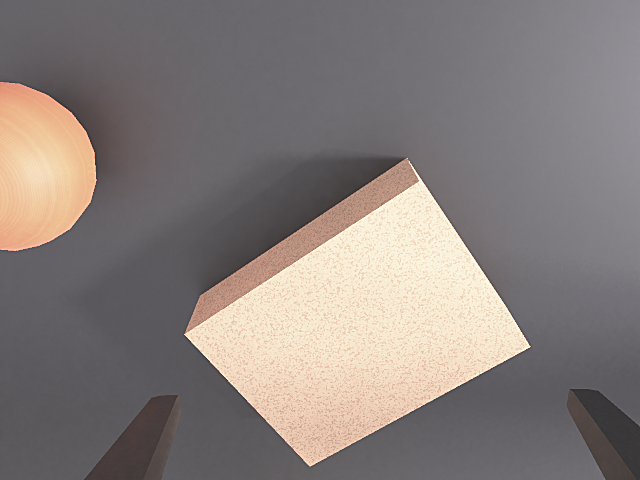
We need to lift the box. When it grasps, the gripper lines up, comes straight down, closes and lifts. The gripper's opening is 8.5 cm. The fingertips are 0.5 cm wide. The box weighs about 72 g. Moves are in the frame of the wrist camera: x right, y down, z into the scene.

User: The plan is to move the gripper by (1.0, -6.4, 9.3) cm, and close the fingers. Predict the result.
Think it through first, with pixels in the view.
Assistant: Open fingertips: (266, 168) and (486, 163)
Their height above the table: 1.0 cm
Way in: clear.
The fingers overlap it by 2.1 cm from their tips.
They meet a corner or a slope.
That's too steep for friction to hold.
Answer: It slips out as the fingers close.
